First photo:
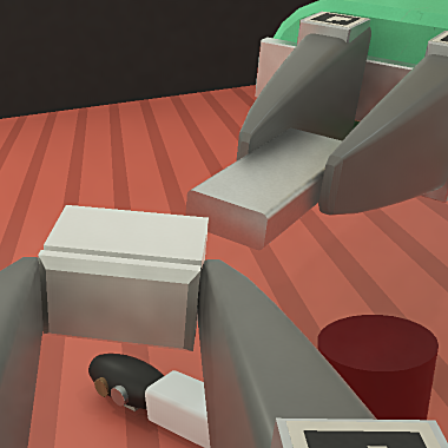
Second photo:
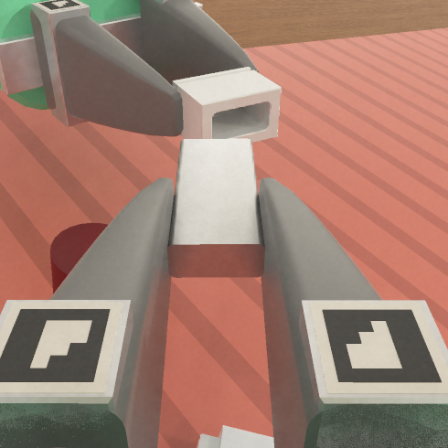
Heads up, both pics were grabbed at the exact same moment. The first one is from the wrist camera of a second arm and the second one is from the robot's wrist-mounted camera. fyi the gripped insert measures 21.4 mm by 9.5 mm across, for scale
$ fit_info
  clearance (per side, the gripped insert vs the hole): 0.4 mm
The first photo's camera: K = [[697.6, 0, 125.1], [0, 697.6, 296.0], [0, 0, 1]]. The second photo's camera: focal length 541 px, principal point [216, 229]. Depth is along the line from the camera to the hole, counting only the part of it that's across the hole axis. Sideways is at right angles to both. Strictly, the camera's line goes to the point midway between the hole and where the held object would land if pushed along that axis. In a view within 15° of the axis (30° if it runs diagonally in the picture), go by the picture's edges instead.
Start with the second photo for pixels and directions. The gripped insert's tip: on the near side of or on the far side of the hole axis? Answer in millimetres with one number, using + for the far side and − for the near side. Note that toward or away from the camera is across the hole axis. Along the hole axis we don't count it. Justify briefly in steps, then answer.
The second photo: leading end at [216, 153], hole at [241, 121]
The first photo: leading end at [224, 219], hole at [135, 248]
Let g be the gap along the axis, d the offset away from the second photo's camera, and s the offset downward in the second photo
s ≈ 12.7 mm
In the second photo it looks -0.5 mm out along the axis: 0.63 g + 0.77 d - 0.04 s = -0.5
In the first photo it looks 12.8 mm out along the axis: 0.5 g - 0.75 d - 0.43 s = 12.8
Solving: g = 16.4 mm, d = -13.4 mm
Final answer: -13.4

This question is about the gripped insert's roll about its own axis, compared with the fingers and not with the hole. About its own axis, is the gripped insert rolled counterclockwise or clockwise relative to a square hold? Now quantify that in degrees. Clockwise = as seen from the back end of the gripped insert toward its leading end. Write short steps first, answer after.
Across its leading end, its midline runs from [180, 153] to [252, 153]
Square in the fingers, that would run from [180, 153] to [252, 153]
So it's rolled about 0°
Final answer: 0°

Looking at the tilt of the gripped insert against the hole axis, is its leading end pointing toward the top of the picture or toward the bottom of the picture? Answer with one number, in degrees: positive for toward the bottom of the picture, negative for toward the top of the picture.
-19

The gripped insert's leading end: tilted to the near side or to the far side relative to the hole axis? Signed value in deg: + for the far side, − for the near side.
21
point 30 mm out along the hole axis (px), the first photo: [154, 191]
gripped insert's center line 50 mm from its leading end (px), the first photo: [316, 153]
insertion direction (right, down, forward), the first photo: [-0.17, 0.54, -0.83]
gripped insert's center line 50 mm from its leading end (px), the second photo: [216, 256]
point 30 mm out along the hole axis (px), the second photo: [292, 161]
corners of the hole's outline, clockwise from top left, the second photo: [212, 114], [271, 101], [269, 129], [212, 142]
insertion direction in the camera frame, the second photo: [-0.47, -0.53, 0.71]
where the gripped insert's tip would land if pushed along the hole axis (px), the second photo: [192, 131]
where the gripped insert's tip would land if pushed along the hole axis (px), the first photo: [220, 254]
